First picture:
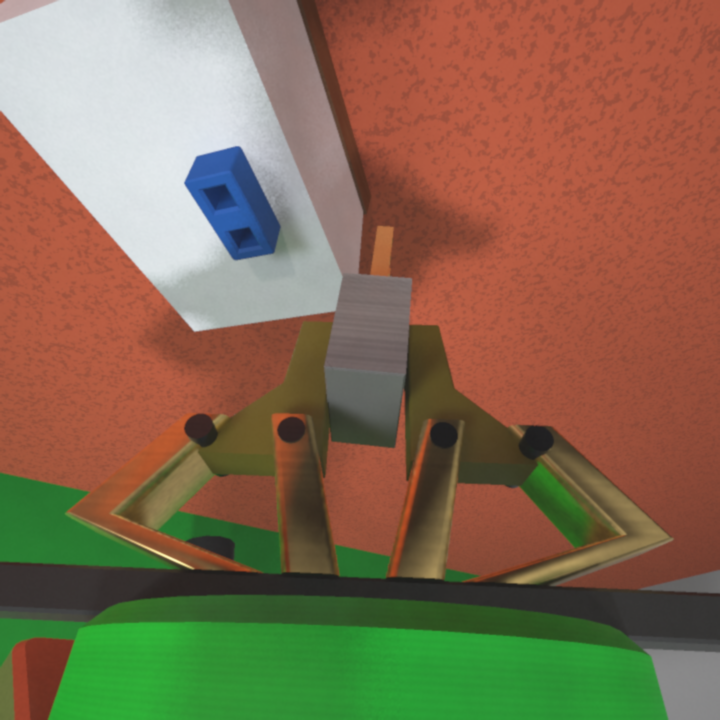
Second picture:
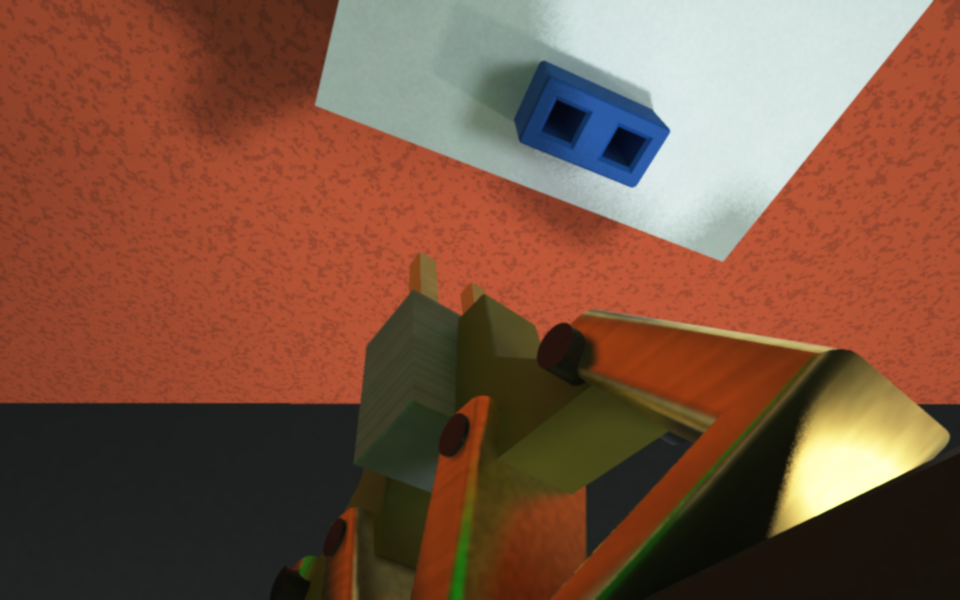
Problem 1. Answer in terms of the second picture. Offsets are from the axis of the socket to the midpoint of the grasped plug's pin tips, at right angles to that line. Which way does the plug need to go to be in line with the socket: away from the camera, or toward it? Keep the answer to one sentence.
It needs to go toward the camera.
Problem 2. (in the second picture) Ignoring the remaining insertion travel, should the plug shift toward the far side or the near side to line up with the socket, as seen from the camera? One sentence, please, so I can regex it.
It should shift toward the near side.
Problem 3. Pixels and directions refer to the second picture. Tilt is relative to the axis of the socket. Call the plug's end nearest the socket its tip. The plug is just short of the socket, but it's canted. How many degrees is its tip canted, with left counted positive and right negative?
+4°
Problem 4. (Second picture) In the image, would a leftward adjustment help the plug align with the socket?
No
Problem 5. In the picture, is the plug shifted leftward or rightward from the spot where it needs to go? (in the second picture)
It's shifted leftward.
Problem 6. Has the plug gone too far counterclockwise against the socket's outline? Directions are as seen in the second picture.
No
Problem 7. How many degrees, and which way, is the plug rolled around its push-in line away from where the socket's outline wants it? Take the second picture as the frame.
15° clockwise.
